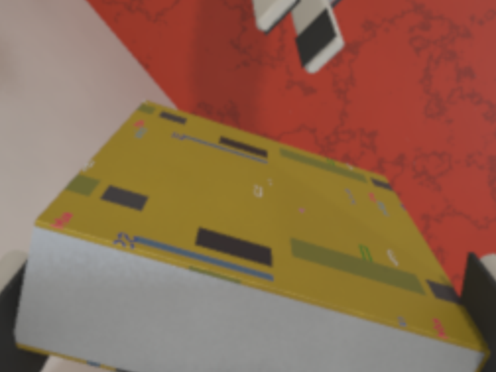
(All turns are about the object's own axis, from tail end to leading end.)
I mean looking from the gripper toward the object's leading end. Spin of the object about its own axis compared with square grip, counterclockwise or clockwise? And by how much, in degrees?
Clockwise, 17°
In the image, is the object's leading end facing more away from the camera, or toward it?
Away
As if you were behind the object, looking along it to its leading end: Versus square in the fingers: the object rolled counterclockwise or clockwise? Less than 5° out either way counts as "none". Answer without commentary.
Clockwise
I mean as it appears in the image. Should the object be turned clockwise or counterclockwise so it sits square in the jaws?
Counterclockwise
